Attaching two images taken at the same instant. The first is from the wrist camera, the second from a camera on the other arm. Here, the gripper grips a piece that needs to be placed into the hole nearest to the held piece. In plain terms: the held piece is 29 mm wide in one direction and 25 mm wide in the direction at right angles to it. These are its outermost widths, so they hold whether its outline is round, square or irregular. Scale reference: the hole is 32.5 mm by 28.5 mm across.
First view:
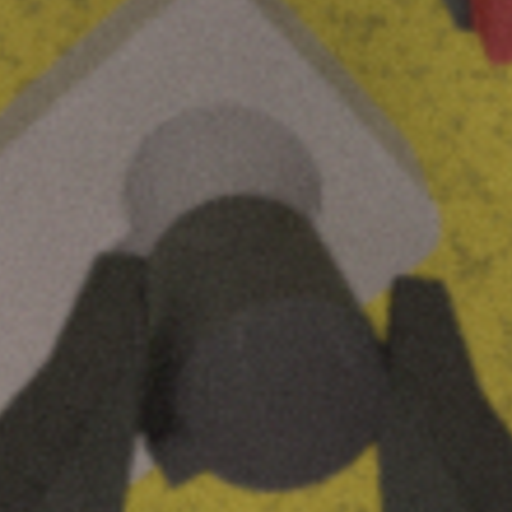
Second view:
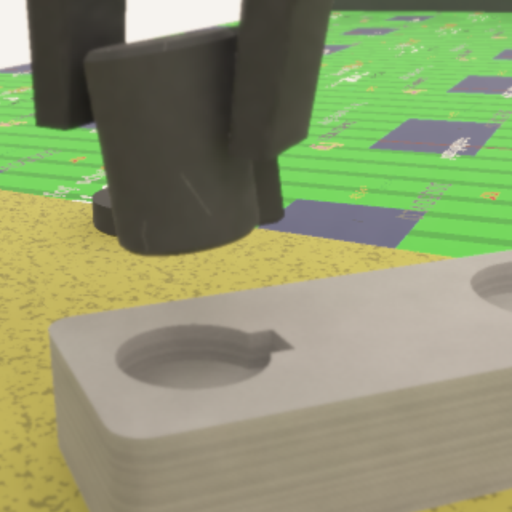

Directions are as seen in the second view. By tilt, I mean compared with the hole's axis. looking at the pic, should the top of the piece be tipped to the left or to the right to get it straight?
right

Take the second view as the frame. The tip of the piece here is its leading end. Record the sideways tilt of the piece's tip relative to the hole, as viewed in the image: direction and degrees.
Right, 8°

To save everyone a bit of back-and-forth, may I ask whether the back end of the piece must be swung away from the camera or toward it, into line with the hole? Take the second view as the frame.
Toward

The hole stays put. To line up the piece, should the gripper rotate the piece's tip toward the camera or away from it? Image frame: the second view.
Rotate the tip 2° away from the camera.

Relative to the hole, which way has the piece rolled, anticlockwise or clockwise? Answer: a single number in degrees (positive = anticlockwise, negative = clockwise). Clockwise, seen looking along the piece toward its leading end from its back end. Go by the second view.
-13

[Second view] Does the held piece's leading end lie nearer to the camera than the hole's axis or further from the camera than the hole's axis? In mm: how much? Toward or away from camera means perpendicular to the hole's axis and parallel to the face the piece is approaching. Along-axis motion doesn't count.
Further, 2.7 mm
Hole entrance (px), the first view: [222, 198]
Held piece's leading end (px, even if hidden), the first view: [235, 279]
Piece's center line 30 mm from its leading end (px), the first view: [283, 391]
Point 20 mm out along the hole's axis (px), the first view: [226, 258]
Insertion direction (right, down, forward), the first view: [-0.03, -0.52, 0.85]
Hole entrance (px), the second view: [193, 354]
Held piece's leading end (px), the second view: [189, 236]
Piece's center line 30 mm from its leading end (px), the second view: [161, 58]
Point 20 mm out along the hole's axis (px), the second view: [191, 249]
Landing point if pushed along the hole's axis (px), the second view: [191, 348]
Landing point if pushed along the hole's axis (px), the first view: [230, 214]

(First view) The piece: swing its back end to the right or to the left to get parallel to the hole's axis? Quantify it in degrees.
Left, 8°

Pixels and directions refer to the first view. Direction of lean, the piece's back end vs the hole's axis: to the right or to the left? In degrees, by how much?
Right, 8°
